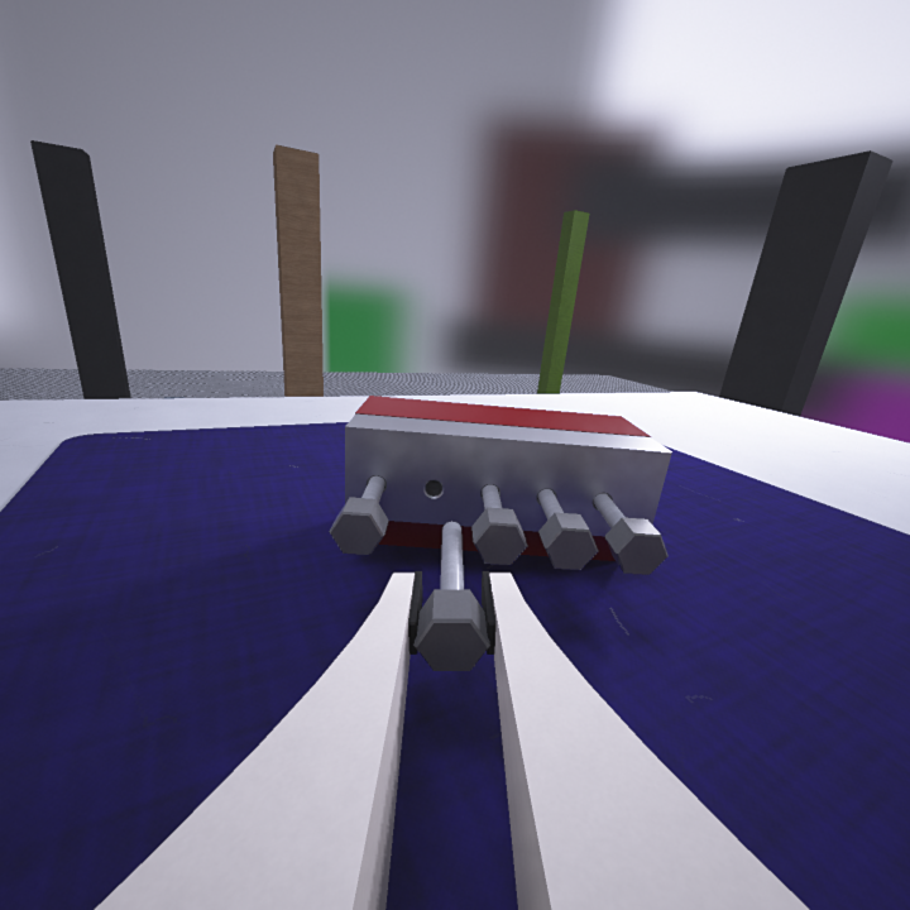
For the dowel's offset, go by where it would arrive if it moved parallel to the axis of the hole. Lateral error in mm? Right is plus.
6.3 mm
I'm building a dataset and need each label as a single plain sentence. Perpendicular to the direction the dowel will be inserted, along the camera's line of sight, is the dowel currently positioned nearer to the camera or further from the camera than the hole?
It is positioned further from the camera.
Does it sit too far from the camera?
Yes.
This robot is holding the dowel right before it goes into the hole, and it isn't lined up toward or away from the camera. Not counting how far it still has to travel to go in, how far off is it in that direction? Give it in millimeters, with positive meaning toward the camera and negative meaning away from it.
-2.2 mm
